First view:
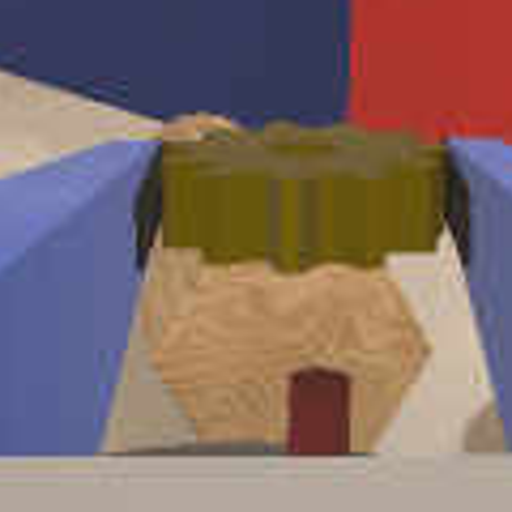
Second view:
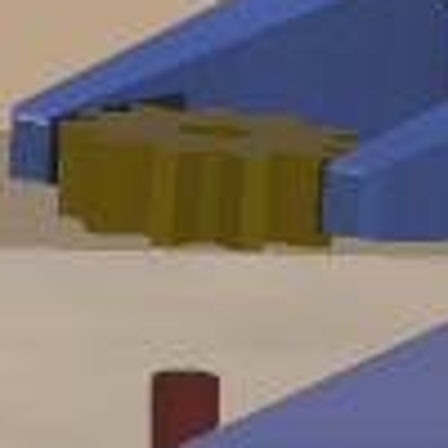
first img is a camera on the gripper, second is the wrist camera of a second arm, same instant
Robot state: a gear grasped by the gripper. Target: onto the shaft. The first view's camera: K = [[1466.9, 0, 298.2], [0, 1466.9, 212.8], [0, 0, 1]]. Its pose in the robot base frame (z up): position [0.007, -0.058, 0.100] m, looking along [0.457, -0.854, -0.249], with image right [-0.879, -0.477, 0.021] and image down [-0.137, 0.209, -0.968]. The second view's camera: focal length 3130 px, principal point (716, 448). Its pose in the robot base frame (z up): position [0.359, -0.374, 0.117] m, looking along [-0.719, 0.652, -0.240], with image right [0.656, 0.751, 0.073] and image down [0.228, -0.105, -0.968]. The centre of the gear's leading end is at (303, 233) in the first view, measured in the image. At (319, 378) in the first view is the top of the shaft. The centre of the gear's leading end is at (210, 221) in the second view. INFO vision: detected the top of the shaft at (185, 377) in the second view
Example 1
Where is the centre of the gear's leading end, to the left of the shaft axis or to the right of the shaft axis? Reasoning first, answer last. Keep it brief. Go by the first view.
Lower end at (303, 233), shaft at (319, 378)
Gap along the axis ≈ 17.2 mm
Pushed straight on, it lands at (300, 379)
Its miss has a component of 19.3 px left
Scale that way ≈ 8.78 px/mm
Offset = 19.3 / 8.78 = 2.2 mm
Final answer: left
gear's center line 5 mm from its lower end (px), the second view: (212, 174)
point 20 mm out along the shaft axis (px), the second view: (191, 192)
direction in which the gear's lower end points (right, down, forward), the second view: [-0.10, 0.96, 0.25]
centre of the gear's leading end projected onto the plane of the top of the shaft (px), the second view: (204, 379)
